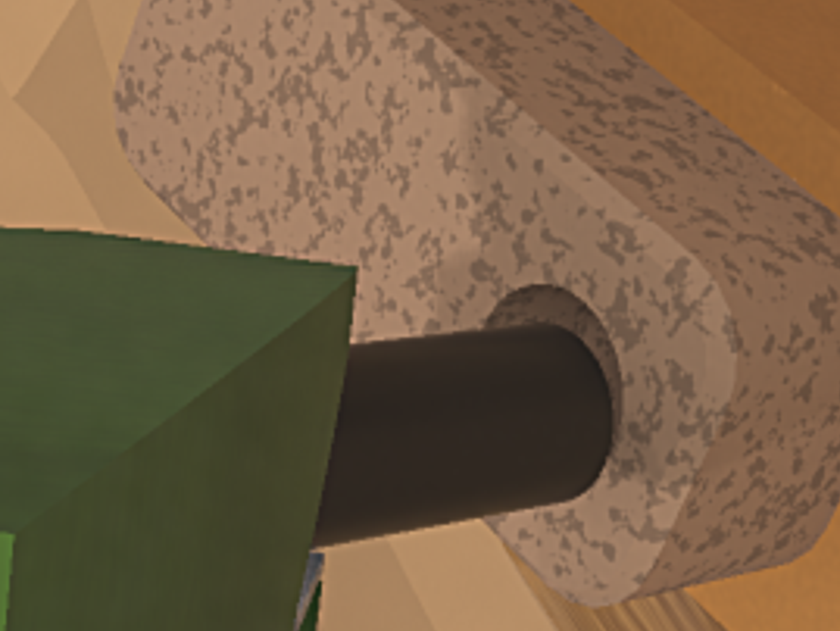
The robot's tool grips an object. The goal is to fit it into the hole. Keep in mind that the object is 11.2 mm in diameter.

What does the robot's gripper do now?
Shift the object 1.5 mm toward the top of the picture and 4.1 mm away from the viewer. Then guide it straight in.
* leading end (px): (547, 412)
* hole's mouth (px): (545, 389)
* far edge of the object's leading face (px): (485, 421)
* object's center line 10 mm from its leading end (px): (427, 430)
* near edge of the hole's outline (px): (621, 377)
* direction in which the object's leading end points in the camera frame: [0.65, -0.04, 0.76]
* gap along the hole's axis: 4.2 mm
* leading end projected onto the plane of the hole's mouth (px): (594, 405)
